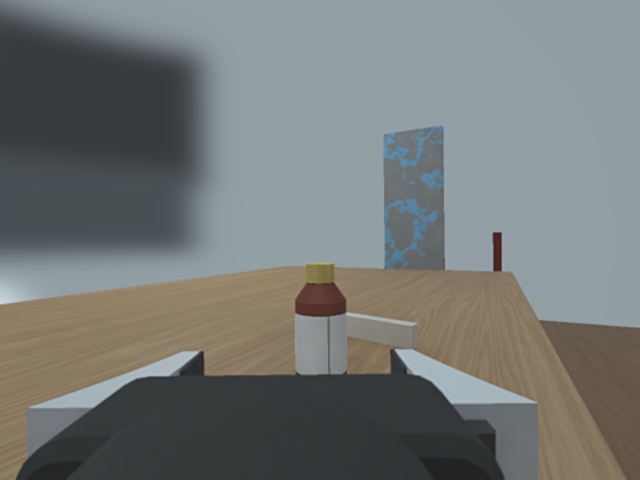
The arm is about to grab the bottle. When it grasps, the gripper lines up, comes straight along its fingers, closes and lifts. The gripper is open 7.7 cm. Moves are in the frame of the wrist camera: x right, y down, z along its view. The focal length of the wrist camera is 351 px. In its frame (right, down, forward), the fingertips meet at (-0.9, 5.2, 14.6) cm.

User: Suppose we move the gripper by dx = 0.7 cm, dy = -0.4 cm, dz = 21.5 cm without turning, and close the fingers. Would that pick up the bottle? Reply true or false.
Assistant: true

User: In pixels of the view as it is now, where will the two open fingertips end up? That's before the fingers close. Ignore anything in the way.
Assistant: (280, 286) and (355, 286)

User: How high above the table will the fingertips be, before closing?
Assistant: 9.2 cm

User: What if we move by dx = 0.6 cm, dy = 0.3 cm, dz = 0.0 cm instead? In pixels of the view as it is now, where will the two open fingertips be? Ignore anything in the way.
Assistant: (218, 374) and (403, 372)

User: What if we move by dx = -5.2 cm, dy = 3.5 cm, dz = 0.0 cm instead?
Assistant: (78, 450) and (264, 448)

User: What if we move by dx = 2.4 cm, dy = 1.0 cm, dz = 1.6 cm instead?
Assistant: (268, 375) and (435, 373)

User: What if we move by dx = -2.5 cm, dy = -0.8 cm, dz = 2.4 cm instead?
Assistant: (168, 332) and (328, 330)
